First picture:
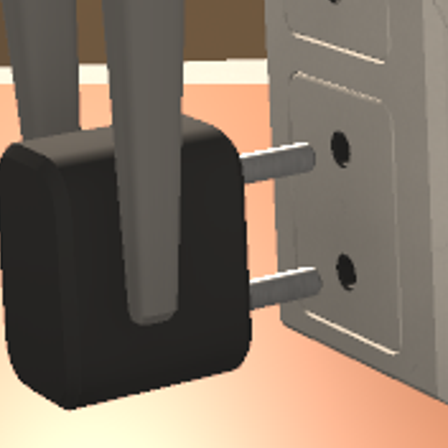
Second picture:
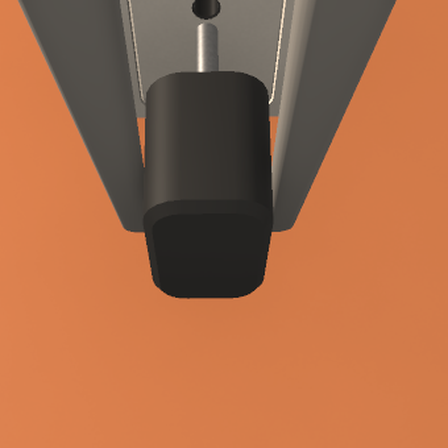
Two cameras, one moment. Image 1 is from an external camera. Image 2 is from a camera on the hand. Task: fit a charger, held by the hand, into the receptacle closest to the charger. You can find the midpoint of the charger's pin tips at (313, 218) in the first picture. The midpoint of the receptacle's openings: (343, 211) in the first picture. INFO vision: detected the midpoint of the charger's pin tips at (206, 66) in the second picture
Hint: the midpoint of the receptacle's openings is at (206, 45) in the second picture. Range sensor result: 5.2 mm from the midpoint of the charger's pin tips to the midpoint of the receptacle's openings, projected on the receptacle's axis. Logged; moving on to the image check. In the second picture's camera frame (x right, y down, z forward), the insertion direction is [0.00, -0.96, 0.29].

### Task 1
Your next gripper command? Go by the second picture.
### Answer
It's lined up and straight, so guide it straight in.

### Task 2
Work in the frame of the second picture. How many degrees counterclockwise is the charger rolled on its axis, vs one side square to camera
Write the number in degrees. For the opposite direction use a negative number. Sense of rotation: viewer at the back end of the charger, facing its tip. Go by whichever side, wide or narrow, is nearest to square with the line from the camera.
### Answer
-0.1

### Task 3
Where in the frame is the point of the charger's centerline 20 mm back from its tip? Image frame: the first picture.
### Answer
(191, 244)

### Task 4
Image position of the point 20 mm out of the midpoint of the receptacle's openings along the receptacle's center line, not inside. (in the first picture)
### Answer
(223, 236)

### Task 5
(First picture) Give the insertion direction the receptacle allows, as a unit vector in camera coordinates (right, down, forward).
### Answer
[0.79, -0.14, 0.60]

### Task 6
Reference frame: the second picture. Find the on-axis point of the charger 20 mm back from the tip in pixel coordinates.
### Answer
(207, 148)

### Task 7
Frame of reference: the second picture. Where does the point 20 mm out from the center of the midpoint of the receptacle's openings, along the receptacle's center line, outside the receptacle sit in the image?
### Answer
(206, 125)

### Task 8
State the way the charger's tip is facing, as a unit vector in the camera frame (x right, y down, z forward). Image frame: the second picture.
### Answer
[0.00, -0.96, 0.29]

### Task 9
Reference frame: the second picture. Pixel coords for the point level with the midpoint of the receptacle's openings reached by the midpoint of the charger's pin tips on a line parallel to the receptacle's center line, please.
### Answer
(206, 45)

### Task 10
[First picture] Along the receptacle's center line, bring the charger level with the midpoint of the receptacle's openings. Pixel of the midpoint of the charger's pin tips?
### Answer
(343, 212)
